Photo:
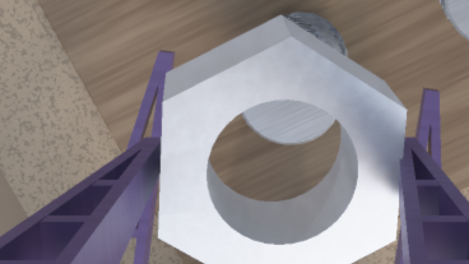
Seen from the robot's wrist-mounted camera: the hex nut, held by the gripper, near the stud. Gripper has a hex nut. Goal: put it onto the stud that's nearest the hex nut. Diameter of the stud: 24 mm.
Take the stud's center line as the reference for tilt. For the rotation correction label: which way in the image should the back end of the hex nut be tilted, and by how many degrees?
Left, 9.4°
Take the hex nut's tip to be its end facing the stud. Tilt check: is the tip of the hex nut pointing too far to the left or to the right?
left
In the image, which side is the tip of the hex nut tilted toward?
Left
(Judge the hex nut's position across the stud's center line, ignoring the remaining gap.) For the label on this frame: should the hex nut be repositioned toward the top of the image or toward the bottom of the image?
Bottom
